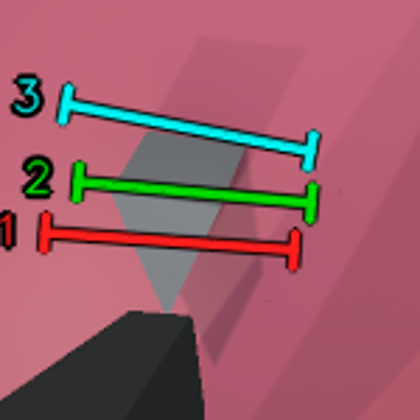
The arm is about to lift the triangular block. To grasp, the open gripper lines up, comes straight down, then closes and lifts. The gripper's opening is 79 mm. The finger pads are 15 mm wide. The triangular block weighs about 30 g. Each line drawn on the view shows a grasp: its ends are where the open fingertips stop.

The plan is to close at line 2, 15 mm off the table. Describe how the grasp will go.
It's held firmly, and lifts cleanly.
